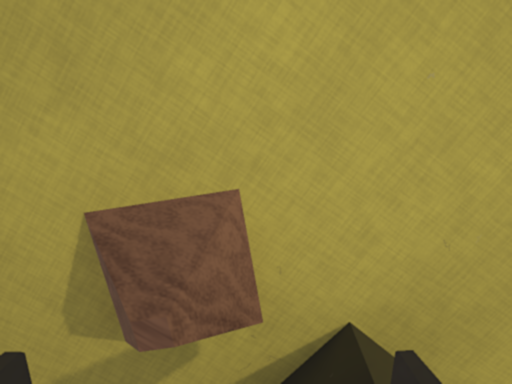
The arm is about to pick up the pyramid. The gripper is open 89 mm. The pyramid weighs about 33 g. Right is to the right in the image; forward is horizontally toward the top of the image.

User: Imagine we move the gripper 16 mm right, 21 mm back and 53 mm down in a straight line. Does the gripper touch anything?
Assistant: Yes.
